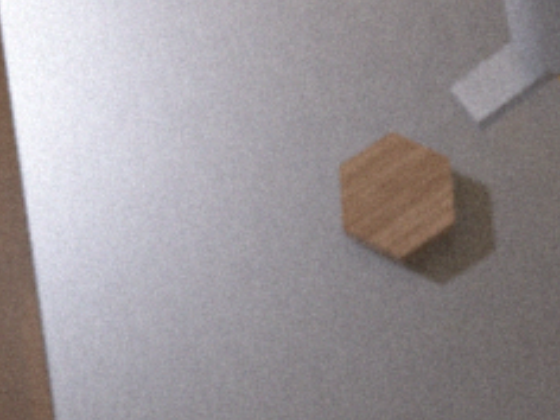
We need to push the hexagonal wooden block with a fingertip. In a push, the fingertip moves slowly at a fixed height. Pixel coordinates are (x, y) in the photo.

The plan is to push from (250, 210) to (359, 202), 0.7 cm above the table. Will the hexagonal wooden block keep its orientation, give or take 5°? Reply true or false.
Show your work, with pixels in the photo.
In the photo, it goes mostly right.
The center of mass is at (397, 198).
The push's line passes through the center of mass.
Pushing right, through the center of mass, slides it with almost no turn.
Answer: true
